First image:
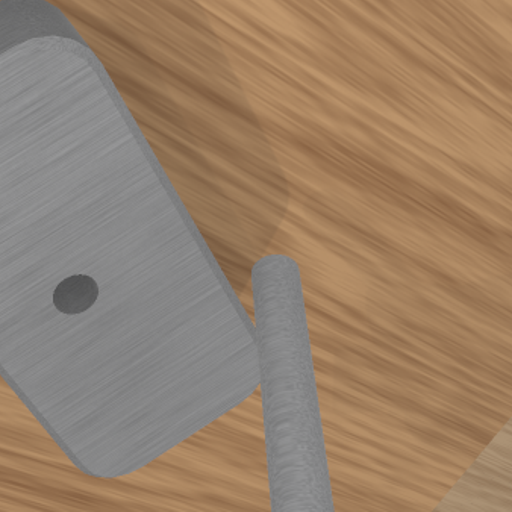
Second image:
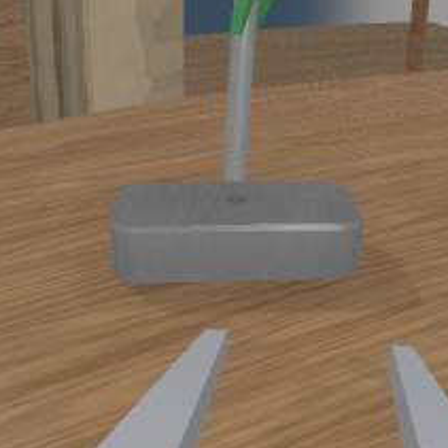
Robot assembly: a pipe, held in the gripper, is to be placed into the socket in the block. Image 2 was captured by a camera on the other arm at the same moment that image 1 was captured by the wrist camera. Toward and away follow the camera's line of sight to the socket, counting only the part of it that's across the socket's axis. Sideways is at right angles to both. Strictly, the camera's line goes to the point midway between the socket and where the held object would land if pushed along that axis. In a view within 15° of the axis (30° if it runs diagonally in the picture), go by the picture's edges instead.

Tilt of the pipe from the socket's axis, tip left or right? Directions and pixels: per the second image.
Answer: Left
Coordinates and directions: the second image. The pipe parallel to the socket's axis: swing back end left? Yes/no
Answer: Yes
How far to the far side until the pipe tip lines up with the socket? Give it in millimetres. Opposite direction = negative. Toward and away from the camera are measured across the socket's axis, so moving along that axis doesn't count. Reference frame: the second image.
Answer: 36.0
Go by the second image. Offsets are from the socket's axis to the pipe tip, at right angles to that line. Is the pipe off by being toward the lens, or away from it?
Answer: Toward the lens, 36.0 mm.
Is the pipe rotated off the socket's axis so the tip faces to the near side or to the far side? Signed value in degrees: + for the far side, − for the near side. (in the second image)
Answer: -21
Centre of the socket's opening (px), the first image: (75, 294)
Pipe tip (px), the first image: (275, 273)
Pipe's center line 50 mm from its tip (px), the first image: (299, 485)
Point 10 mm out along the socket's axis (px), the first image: (88, 322)
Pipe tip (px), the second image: (233, 180)
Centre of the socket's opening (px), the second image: (236, 198)
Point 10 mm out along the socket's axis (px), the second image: (237, 177)
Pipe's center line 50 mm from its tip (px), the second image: (242, 52)
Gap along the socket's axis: 23.1 mm
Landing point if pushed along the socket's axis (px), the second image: (232, 234)
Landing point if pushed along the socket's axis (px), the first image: (229, 214)
